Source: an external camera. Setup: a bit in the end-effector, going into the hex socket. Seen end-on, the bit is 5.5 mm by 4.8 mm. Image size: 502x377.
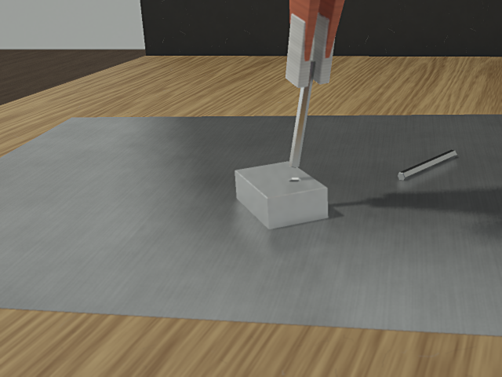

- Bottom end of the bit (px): (293, 166)
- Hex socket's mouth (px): (294, 179)
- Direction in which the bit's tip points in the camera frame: [-0.13, 0.93, 0.35]
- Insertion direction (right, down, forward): [0.06, 0.94, 0.33]
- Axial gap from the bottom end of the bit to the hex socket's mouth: 7.7 mm
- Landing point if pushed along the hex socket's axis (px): (294, 179)
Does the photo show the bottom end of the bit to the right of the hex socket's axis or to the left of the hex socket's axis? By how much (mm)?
0.0 mm
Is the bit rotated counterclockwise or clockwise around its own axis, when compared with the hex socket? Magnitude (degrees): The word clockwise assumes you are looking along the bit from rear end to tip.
Can't tell exactly from this view: probably between 18.0° clockwise and 28.0° counterclockwise. A closer look or another angle would help.
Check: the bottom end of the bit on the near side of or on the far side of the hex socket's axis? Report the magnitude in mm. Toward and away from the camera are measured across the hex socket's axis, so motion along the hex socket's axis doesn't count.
0.0 mm
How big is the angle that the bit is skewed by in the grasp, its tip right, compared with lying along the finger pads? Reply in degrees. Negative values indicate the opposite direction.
-8.9
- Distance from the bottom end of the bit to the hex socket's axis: 0.0 mm
